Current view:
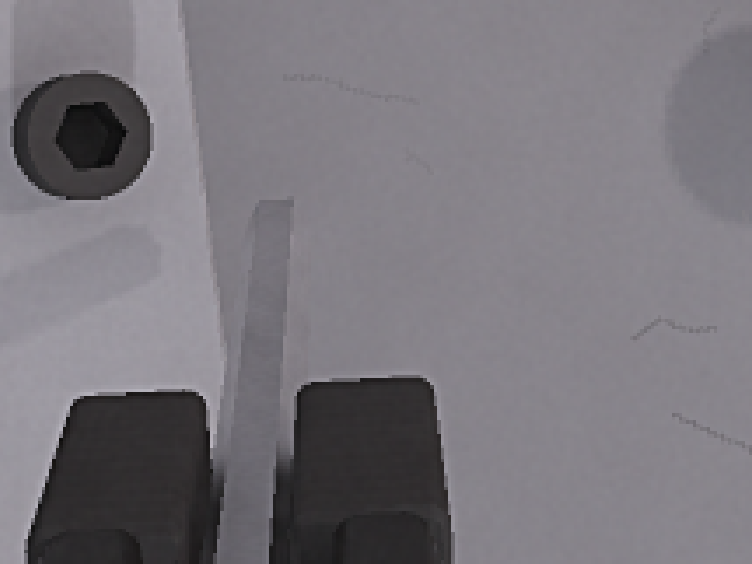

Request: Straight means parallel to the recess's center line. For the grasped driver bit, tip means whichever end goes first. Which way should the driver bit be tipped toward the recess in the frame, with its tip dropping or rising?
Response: dropping
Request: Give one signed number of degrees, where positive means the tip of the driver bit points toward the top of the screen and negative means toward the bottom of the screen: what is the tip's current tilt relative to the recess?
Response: 14
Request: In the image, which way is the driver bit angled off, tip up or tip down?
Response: Tip up
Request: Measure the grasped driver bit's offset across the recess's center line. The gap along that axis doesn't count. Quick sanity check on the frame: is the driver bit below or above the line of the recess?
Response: Below
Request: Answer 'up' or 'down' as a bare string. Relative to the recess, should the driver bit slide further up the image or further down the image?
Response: up
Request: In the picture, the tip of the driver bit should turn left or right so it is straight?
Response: left
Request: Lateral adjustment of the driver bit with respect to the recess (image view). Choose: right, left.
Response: Left
